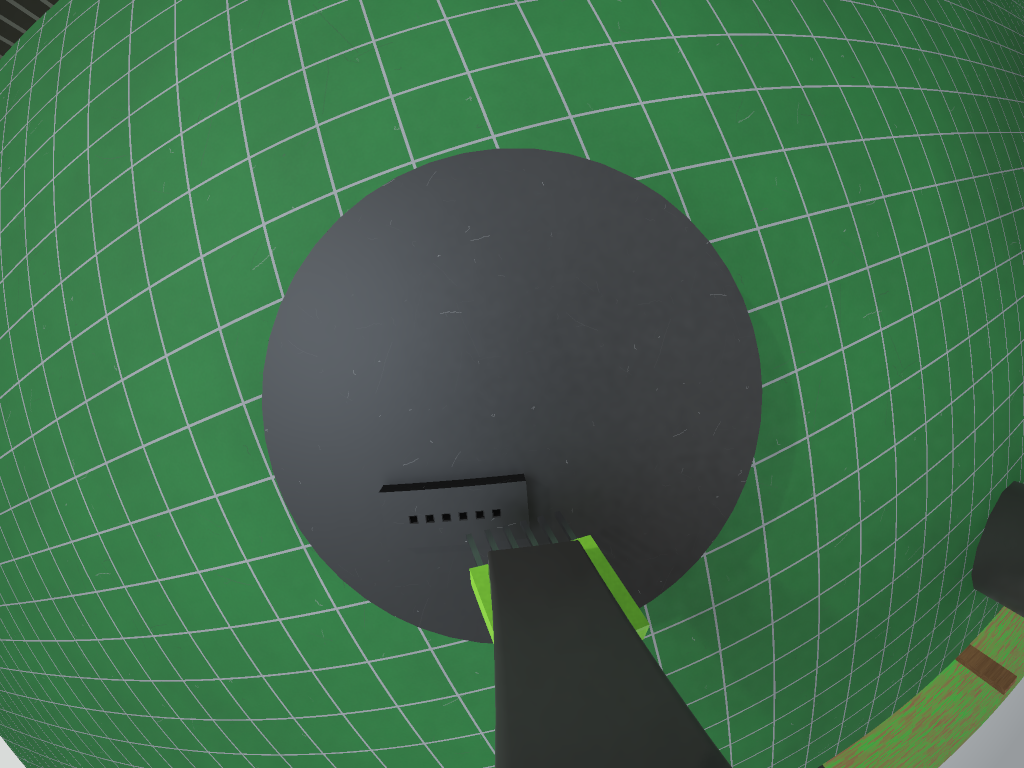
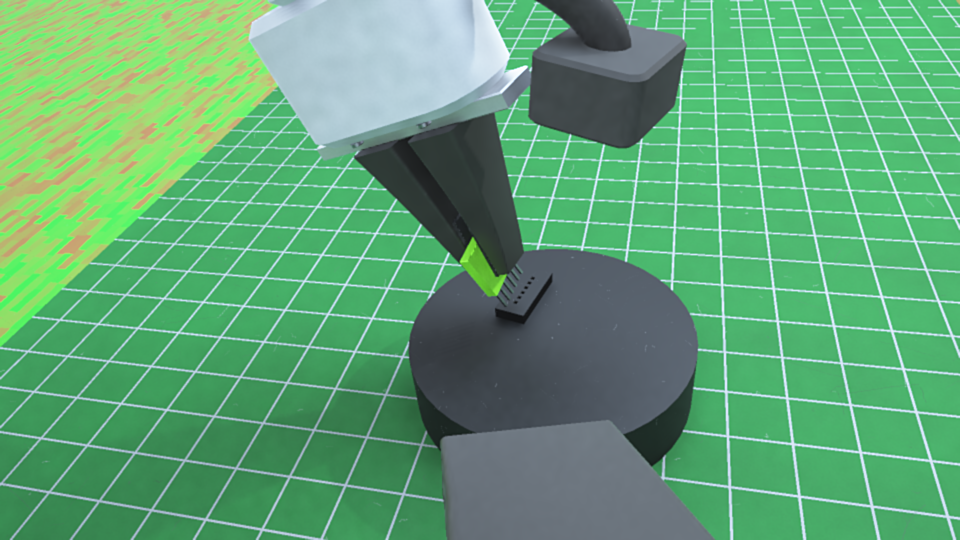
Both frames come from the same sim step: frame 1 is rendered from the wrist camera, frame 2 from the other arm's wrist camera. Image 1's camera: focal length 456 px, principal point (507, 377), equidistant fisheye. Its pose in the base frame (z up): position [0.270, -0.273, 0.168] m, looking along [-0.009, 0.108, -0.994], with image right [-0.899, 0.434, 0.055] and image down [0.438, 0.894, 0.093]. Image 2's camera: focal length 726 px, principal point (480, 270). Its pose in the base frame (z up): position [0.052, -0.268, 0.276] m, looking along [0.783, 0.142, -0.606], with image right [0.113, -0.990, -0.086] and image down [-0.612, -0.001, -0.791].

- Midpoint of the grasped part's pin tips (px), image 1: (514, 524)
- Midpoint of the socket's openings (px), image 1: (454, 517)
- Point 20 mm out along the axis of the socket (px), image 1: (448, 562)
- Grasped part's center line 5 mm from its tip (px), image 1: (523, 543)
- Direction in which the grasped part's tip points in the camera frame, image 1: [-0.33, -0.45, 0.83]
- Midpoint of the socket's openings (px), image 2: (524, 289)
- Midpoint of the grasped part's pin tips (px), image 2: (514, 289)
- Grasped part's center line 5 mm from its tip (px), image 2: (507, 281)
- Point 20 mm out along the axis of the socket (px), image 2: (521, 252)
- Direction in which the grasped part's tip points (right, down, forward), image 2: [0.53, 0.65, 0.55]
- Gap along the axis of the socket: 9.7 mm
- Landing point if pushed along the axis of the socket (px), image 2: (515, 307)
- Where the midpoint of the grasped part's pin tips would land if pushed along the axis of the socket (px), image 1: (510, 506)

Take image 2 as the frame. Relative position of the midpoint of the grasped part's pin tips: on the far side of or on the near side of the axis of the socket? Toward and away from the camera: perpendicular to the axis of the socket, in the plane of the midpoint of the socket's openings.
Near side

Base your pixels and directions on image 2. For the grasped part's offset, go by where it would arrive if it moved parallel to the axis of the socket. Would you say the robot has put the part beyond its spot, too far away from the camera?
No

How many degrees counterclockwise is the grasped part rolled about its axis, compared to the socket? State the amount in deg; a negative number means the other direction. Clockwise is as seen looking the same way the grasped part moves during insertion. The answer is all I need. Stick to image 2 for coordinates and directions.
0.0

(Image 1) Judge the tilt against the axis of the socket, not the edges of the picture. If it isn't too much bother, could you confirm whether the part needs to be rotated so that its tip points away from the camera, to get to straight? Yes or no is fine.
Yes

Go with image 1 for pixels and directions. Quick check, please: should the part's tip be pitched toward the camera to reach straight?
No
